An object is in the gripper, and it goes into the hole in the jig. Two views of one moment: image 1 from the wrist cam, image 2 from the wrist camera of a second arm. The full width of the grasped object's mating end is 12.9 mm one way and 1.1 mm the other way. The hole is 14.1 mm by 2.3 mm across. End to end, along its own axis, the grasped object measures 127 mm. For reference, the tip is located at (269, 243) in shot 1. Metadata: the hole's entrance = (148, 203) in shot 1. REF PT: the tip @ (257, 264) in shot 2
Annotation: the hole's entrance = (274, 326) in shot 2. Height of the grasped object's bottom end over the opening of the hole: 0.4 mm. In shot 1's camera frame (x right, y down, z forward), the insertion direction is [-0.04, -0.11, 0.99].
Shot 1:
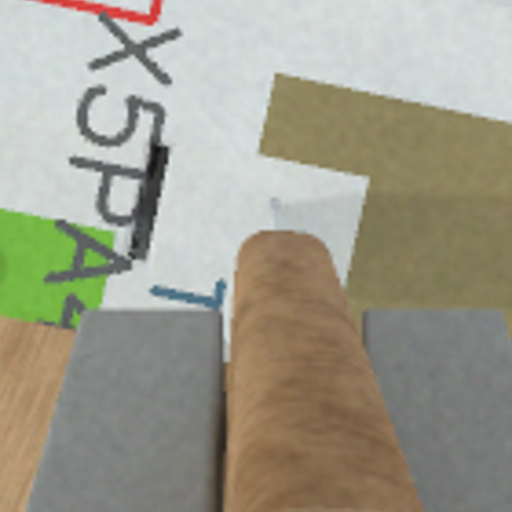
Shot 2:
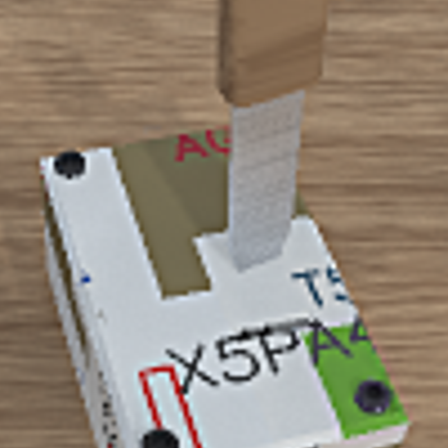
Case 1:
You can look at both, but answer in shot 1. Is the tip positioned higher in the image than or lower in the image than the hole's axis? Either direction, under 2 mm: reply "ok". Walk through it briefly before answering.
Tip at (269, 243), hole at (148, 203)
Gap along the axis ≈ 0.4 mm
Pushed straight in, it lands at (269, 242)
Its miss has a component of 39.9 px down in the image
Scale that way ≈ 8.34 px/mm
Offset = 39.9 / 8.34 = 4.8 mm
Answer: Lower

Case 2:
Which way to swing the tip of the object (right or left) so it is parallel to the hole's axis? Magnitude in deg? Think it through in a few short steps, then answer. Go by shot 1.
Tip at (269, 243)
50 mm back along its center line: (280, 330)
If it were straight, that would be at (282, 367)
The difference has a component of 2.2 px left
At about 11.49 px/mm, that's 2.2 / 11.49 = 0.2 mm
Its tail end leans asin(0.2 / 50) = 0° that way
Answer: 0°

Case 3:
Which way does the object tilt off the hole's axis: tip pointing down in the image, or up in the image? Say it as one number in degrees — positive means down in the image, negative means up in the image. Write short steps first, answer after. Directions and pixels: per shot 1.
Tip at (269, 243)
50 mm back along its center line: (280, 330)
If it were straight, that would be at (282, 367)
The difference has a component of 35.9 px up in the image
At about 11.2 px/mm, that's 35.9 / 11.2 = 3.2 mm
Its tail end leans asin(3.2 / 50) = 4° that way, so its tip points down in the image
Answer: 4

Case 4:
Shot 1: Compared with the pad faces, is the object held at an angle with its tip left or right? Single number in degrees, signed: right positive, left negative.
-2

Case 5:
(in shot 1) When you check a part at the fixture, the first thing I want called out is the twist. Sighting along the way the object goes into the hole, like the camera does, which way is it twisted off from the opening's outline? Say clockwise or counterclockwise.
counterclockwise

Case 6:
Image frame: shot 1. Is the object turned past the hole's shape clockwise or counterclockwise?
counterclockwise

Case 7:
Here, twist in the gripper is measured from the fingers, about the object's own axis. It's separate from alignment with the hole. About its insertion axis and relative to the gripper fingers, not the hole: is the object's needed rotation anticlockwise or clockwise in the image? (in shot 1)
anticlockwise

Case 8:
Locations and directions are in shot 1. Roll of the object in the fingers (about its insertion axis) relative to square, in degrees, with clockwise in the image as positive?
4°
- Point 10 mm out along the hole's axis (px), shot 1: (144, 220)
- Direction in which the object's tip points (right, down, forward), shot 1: [-0.03, -0.05, 1.00]
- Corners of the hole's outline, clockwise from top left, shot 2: (236, 329), (307, 314), (312, 323), (240, 339)
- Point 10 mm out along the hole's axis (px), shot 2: (280, 292)
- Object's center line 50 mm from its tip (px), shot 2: (269, 70)
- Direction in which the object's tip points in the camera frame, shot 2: [-0.02, 0.58, 0.81]
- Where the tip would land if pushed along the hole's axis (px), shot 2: (257, 265)

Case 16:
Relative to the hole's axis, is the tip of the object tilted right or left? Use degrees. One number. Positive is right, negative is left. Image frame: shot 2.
3
